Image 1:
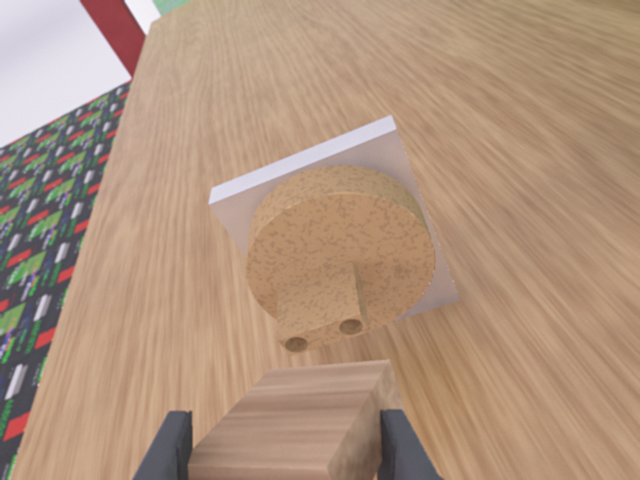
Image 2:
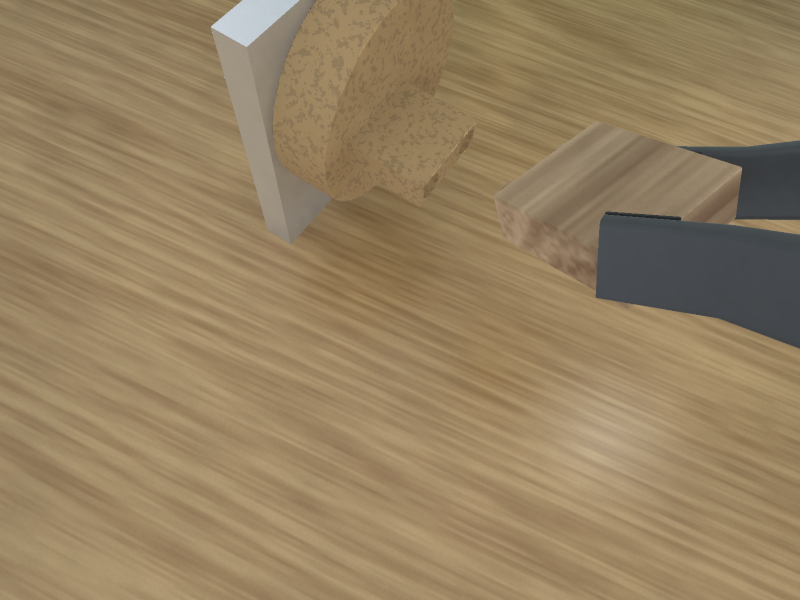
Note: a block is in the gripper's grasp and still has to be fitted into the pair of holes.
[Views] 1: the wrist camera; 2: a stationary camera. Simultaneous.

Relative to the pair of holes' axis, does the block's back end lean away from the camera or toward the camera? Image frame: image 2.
toward
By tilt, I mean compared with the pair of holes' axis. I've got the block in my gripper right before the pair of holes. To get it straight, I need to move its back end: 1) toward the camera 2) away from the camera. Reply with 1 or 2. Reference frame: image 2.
2
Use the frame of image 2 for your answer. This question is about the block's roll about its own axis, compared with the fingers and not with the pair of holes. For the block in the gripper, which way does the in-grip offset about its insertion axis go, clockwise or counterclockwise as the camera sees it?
counterclockwise
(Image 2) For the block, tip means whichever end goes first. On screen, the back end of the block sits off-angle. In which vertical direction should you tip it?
Down
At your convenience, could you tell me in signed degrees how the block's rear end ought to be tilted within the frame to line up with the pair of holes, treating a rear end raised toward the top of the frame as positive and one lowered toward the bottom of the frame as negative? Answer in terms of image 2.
-3°
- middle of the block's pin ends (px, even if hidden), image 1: [341, 378]
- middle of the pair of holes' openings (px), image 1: [323, 336]
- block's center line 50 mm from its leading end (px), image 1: [270, 477]
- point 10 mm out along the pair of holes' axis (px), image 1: [324, 355]
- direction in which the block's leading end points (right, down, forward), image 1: [0.41, -0.28, 0.87]
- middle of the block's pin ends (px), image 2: [534, 173]
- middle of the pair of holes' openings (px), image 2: [449, 163]
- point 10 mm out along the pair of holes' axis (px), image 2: [473, 177]
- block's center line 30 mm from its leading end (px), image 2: [605, 204]
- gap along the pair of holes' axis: 28.1 mm
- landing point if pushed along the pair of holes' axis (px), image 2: [464, 134]
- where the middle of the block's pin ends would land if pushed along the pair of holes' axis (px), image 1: [335, 318]
